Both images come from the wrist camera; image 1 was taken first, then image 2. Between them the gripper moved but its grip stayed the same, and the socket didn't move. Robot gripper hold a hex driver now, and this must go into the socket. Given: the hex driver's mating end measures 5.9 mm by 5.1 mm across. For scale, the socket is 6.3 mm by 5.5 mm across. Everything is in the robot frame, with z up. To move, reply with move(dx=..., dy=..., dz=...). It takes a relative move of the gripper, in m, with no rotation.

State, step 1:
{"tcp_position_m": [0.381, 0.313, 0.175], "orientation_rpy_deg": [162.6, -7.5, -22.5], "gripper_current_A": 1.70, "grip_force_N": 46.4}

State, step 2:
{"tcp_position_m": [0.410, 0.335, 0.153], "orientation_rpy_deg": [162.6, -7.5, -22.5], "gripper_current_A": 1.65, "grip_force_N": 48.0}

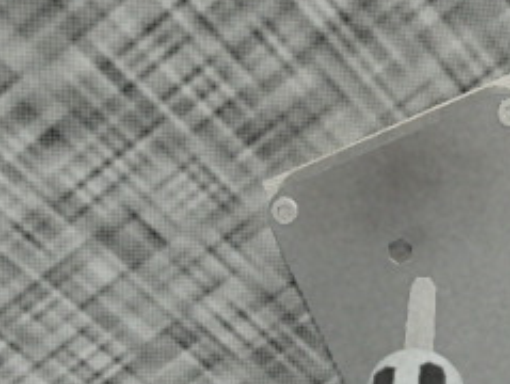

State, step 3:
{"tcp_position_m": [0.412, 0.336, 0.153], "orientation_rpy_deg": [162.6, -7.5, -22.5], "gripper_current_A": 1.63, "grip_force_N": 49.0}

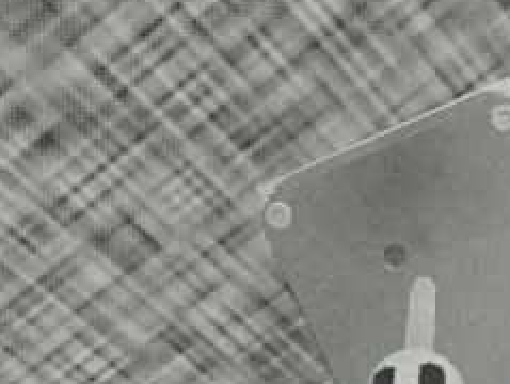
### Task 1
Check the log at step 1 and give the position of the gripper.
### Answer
[0.381, 0.313, 0.175]

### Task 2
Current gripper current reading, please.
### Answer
1.63 A

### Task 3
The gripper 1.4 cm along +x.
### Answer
move(dx=0.014, dy=0.000, dz=0.000)
